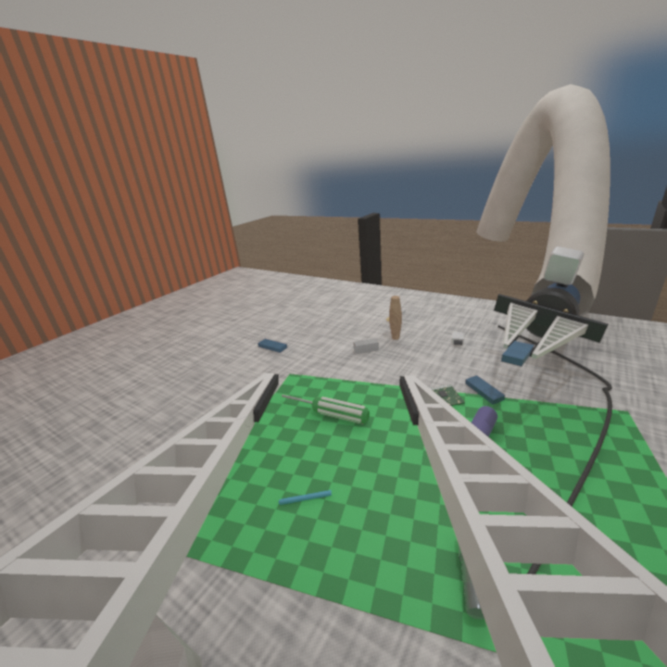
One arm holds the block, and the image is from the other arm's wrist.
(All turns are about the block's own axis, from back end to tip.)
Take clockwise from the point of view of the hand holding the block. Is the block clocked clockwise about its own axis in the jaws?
Yes
